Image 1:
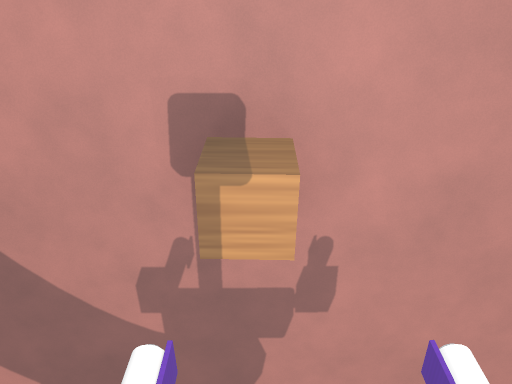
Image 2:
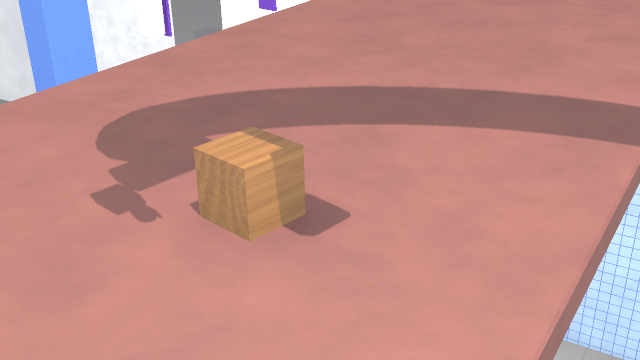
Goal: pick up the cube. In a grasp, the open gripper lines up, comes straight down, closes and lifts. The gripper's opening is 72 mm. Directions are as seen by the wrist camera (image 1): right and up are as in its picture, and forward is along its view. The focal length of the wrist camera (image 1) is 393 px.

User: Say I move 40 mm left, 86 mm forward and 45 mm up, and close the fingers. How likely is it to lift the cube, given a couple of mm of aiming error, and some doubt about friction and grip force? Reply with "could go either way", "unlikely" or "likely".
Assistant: unlikely

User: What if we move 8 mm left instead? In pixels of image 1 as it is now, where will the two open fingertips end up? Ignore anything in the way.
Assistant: (146, 356) and (395, 355)

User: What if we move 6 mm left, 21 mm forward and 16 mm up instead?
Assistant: (172, 283) and (381, 282)
